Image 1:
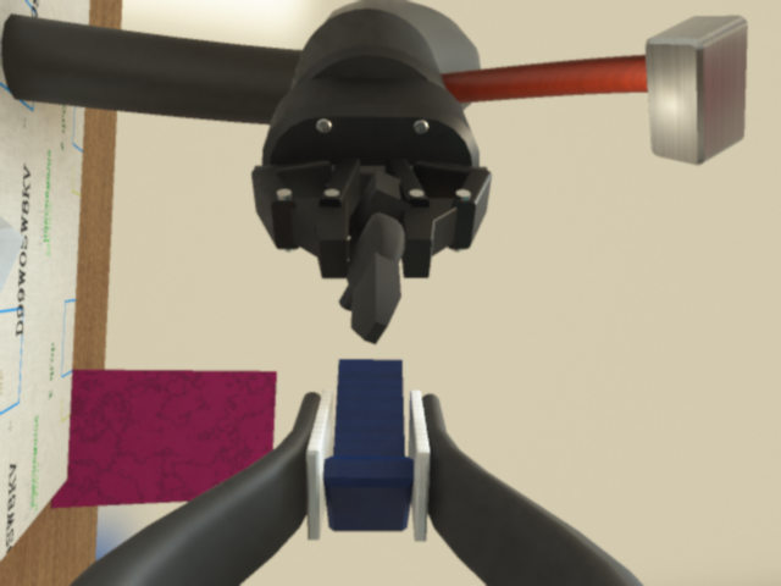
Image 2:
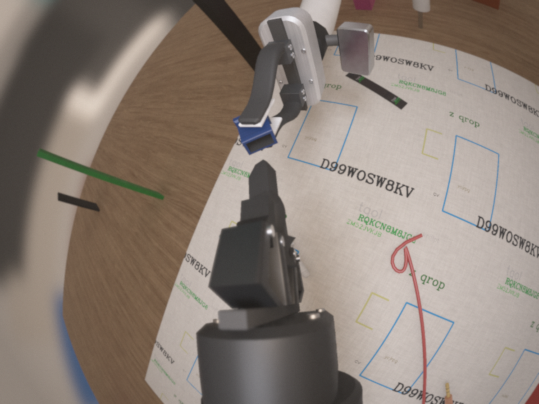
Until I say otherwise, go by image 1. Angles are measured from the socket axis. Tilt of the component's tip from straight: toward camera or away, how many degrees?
Toward, 11°
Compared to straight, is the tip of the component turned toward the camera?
Yes
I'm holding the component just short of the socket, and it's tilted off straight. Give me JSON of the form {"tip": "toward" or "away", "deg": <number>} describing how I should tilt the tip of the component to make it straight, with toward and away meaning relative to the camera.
{"tip": "away", "deg": 11}
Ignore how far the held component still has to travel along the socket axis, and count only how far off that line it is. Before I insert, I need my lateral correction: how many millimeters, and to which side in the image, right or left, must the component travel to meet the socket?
1.2 mm, left
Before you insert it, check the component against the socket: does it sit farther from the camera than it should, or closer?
Farther
